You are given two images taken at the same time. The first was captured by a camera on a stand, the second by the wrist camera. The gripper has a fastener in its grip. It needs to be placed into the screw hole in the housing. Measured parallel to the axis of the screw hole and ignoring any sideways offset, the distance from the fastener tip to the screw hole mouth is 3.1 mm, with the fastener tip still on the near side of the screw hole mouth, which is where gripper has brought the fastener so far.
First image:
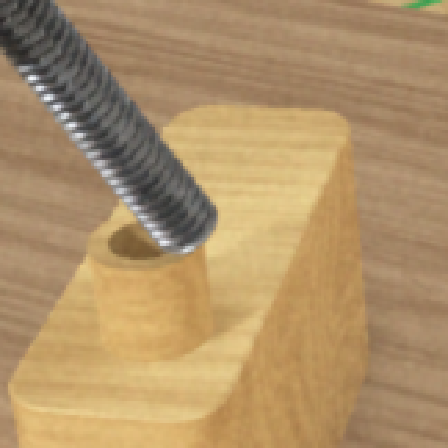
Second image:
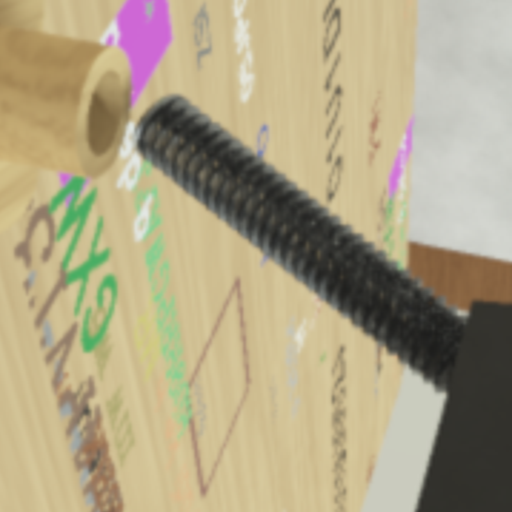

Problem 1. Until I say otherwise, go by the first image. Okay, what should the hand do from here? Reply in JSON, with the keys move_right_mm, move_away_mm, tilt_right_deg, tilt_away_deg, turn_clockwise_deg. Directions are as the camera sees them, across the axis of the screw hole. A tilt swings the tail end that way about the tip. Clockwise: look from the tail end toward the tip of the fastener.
{"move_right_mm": -5.2, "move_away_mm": 4.4, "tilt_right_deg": 25, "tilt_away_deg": 12, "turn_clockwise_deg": 0}
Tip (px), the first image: (190, 229)
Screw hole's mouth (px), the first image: (145, 239)
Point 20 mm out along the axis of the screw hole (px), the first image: (124, 85)
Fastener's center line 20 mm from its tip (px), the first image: (98, 114)
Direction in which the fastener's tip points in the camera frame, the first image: [0.48, 0.66, 0.58]
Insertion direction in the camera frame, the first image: [0.10, 0.89, 0.44]
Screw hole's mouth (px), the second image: (105, 112)
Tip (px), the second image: (158, 122)
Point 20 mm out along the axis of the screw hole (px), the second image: (297, 150)
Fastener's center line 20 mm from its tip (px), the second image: (298, 232)
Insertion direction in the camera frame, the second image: [-0.97, -0.20, 0.11]
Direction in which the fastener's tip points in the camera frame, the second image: [-0.76, -0.58, 0.27]
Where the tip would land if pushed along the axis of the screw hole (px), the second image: (129, 117)
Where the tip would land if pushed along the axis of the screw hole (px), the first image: (193, 253)

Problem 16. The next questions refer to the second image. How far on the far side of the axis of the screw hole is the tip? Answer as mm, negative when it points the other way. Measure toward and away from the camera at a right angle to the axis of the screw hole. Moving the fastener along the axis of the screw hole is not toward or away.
+6.8

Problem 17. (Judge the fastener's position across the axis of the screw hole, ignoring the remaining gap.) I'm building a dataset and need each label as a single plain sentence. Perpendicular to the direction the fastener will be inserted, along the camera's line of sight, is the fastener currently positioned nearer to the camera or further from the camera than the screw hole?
It is positioned further from the camera.

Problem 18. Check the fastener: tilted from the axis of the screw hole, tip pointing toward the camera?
No

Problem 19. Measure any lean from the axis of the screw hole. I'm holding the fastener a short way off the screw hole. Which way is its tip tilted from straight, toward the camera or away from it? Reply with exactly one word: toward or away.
away
